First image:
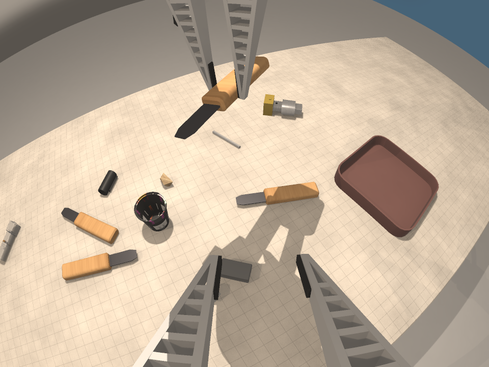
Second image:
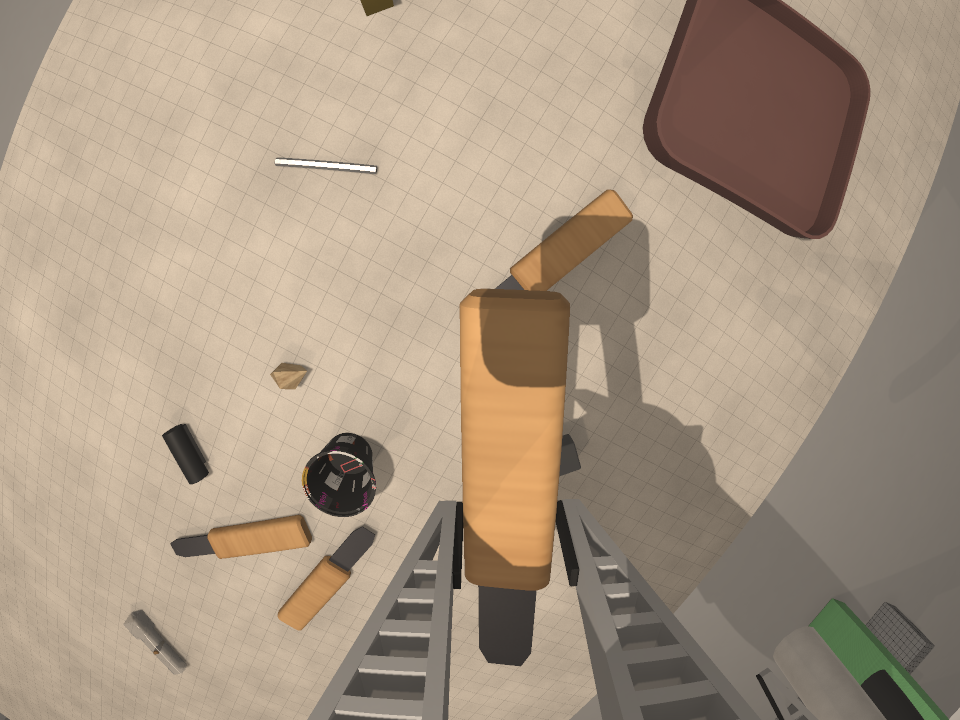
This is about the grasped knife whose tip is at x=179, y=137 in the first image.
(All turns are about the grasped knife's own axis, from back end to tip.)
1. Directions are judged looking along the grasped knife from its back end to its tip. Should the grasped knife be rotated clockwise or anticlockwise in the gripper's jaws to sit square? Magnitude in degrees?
Anticlockwise, 10 degrees
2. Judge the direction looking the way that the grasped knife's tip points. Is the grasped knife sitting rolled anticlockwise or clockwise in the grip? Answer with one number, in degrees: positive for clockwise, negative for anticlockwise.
10
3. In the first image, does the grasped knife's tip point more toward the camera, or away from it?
Toward
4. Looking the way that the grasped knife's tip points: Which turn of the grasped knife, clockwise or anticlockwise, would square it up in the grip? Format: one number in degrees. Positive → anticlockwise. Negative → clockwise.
10
